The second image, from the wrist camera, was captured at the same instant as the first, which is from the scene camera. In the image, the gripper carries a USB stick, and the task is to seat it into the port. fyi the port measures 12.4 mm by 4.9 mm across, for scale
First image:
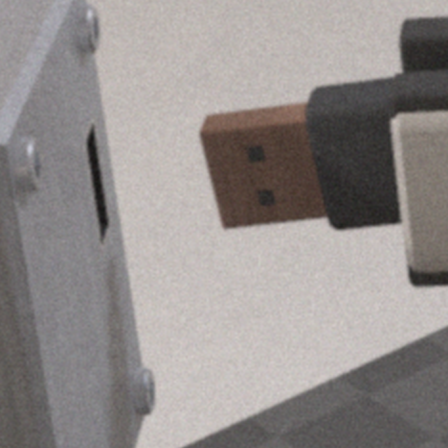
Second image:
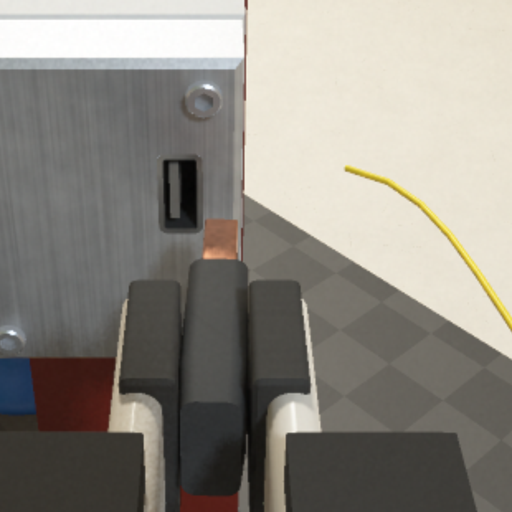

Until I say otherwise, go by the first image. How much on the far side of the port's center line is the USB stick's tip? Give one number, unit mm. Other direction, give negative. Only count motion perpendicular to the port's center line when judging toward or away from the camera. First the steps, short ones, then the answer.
The first image: tip at (213, 172), port at (97, 183)
The second image: tip at (221, 255), port at (180, 194)
Let g be the gap along the axis, d the offset away from the first image's camera, and s the offset downward in the first image
s ≈ -0.6 mm
In the first image it looks 12.7 mm out along the axis: 0.98 g + 0.22 d = 12.7
In the second image it looks 6.1 mm across the axis (right is positive): 0.92 d - 0.4 s = 6.1
Solving: g = 11.5 mm, d = 6.4 mm
Final answer: 6.4

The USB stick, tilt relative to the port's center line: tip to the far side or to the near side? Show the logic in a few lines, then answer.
Tip at (213, 172)
10 mm back along its center line: (303, 161)
If it were straight, that would be at (305, 168)
The difference has a component of 1.0 px to the near side
At about 1.36 px/mm, that's 1.0 / 1.36 = 0.7 mm
Its rear end leans asin(0.7 / 10) = 4° that way, so its tip points to the far side
Final answer: far side

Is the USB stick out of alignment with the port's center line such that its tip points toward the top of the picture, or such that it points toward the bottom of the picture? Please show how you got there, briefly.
Tip at (213, 172)
10 mm back along its center line: (303, 161)
If it were straight, that would be at (305, 168)
The difference has a component of 6.7 px toward the top of the picture
At about 9.37 px/mm, that's 6.7 / 9.37 = 0.7 mm
Its rear end leans asin(0.7 / 10) = 4° that way, so its tip points toward the bottom of the picture
Final answer: down
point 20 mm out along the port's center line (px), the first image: (281, 175)
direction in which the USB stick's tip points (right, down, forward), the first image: [-0.94, 0.14, 0.31]
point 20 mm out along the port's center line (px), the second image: (176, 281)
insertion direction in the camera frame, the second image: [0.00, -0.53, 0.85]
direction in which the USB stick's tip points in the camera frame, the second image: [0.03, -0.44, 0.89]
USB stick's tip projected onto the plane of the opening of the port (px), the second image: (220, 207)
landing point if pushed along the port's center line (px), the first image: (109, 177)

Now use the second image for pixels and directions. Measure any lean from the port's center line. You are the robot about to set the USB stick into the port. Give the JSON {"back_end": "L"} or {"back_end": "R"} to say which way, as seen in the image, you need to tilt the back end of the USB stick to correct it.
{"back_end": "R"}

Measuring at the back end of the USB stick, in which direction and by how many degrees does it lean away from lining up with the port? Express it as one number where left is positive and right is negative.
+2°
